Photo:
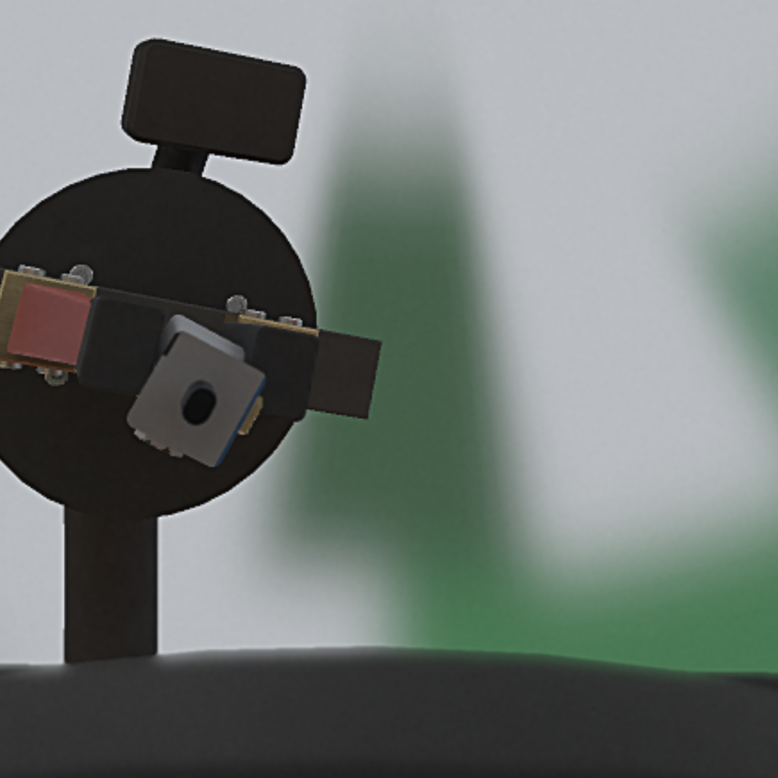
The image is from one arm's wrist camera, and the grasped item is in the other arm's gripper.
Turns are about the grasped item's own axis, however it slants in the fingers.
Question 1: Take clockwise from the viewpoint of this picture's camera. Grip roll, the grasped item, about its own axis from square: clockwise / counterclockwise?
Clockwise
